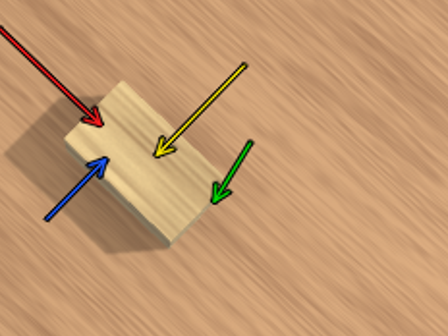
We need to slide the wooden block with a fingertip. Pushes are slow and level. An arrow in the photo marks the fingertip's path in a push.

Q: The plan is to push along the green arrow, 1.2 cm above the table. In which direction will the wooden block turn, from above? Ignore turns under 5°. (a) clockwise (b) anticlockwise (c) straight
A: a

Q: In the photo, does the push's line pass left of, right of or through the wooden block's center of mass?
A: Right of it

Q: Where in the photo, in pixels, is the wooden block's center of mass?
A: (145, 166)

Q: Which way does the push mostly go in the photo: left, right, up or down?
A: down
